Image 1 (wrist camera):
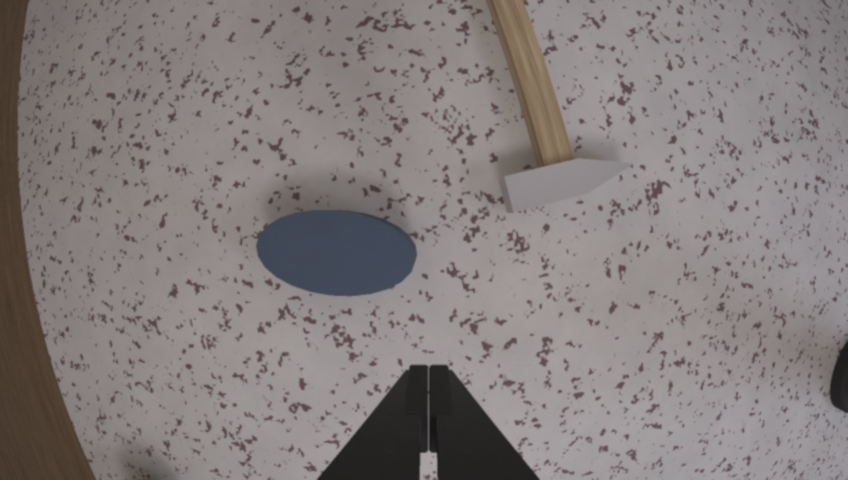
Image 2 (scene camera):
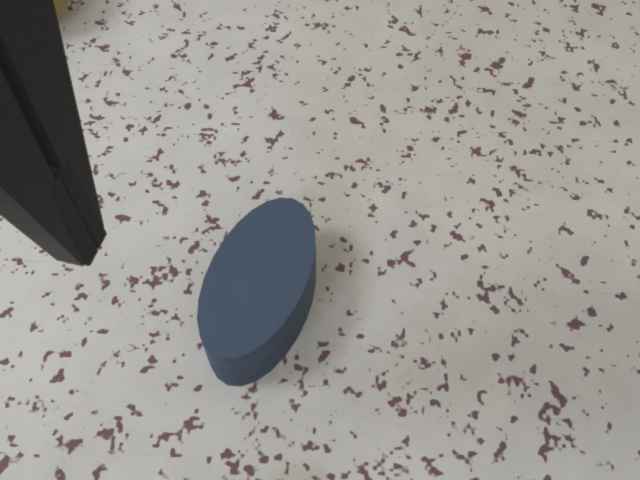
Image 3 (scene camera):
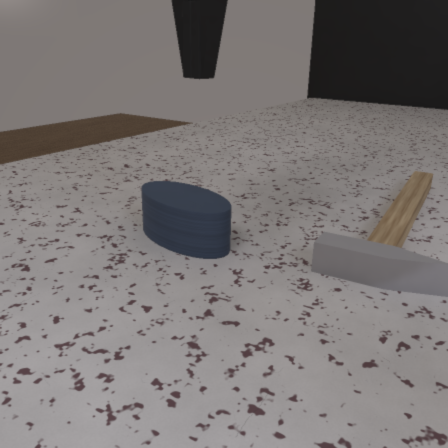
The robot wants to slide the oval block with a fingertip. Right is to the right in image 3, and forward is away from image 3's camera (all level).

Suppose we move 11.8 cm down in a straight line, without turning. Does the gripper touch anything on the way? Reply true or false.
false
